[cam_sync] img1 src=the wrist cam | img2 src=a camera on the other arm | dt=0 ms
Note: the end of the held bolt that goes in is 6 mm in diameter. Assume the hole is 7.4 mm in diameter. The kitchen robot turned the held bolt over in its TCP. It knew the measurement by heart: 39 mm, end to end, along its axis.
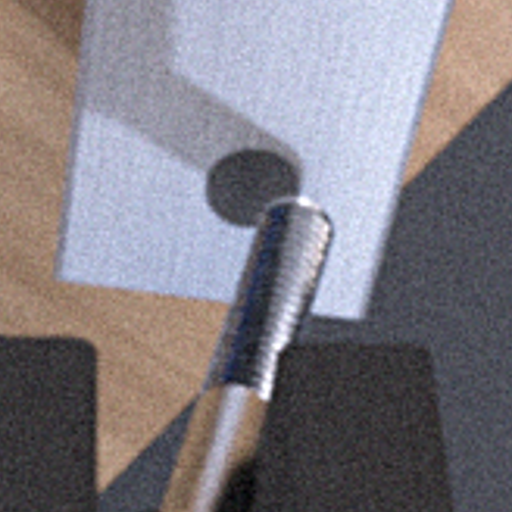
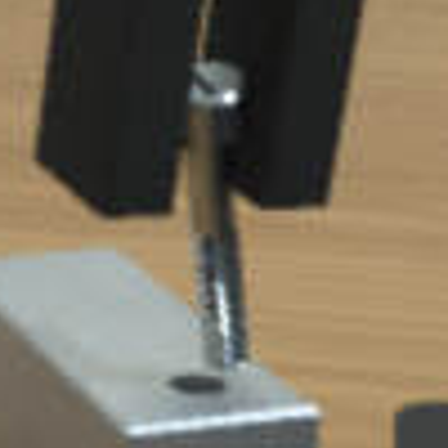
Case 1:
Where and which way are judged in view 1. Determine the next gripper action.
Swing the held bolt's back end 13° right and 6° closer to the camera, pivoting on its tip. Move the held bolt 3.4 mm left and 1.3 mm closer to the camera. Then push it straight in.
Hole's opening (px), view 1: (252, 189)
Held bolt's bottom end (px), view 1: (297, 225)
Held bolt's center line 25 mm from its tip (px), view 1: (218, 471)
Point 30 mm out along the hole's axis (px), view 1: (249, 457)
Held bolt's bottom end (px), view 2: (227, 360)
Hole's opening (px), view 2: (198, 384)
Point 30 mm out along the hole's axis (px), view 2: (208, 156)
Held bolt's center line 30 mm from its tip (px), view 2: (206, 151)
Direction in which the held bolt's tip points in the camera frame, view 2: [0.15, 0.84, 0.52]
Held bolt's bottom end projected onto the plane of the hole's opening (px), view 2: (226, 383)
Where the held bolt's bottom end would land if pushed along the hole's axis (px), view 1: (296, 201)
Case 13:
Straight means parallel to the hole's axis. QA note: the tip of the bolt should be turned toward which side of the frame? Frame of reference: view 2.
Left
